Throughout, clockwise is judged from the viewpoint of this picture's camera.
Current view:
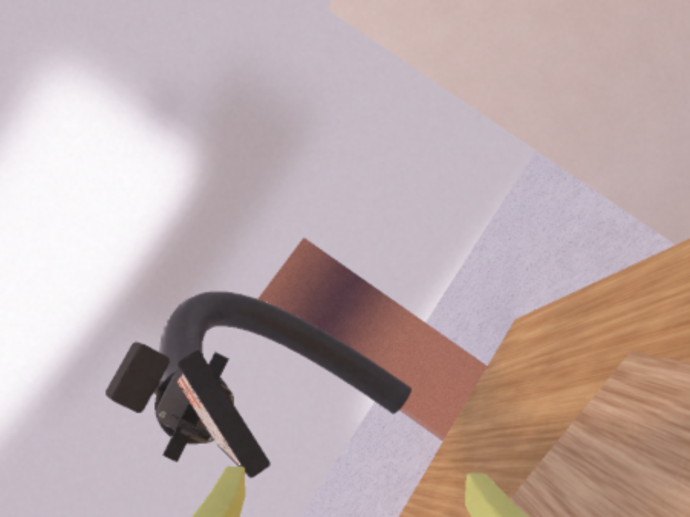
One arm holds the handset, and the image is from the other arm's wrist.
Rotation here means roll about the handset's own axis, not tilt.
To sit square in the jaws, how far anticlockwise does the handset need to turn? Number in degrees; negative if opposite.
31
